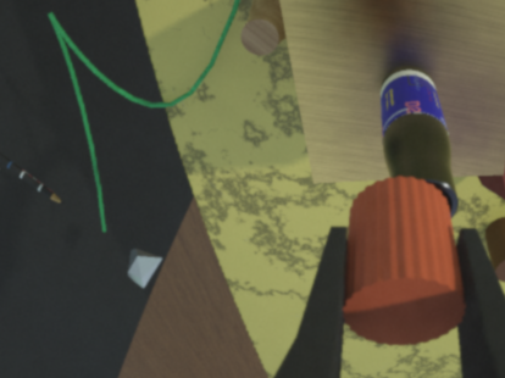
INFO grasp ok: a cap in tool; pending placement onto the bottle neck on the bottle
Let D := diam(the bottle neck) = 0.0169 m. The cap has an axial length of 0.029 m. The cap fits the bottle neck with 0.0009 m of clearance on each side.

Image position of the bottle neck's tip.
(425, 207)

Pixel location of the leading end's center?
(399, 216)

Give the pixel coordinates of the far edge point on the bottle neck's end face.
(426, 231)

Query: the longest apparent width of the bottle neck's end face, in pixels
67 px

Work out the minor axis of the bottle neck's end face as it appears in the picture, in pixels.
50 px

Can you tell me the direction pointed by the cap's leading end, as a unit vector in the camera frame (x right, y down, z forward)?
[0.07, -0.65, 0.76]

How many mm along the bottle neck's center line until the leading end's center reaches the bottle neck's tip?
2.7 mm

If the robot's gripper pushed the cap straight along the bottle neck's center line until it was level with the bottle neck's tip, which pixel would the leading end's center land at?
(398, 208)

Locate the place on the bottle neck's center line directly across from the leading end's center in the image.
(426, 214)

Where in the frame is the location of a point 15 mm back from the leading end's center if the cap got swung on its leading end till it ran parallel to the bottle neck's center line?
(401, 262)

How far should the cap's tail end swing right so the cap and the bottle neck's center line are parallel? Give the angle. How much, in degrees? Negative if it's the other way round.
0
